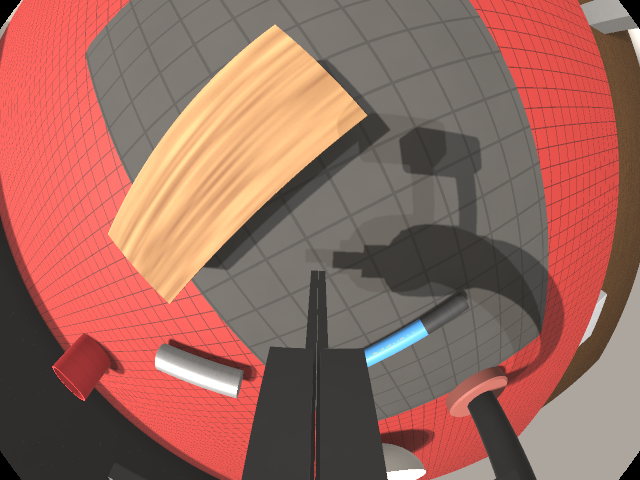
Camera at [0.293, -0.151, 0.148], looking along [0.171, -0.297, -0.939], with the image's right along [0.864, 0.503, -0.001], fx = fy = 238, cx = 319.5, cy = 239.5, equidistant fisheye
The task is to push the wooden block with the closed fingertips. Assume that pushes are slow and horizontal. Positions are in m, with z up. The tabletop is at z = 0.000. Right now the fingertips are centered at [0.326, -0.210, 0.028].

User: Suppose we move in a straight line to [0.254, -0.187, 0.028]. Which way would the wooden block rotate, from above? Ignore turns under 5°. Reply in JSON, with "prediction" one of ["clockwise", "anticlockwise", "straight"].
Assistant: {"prediction": "straight"}
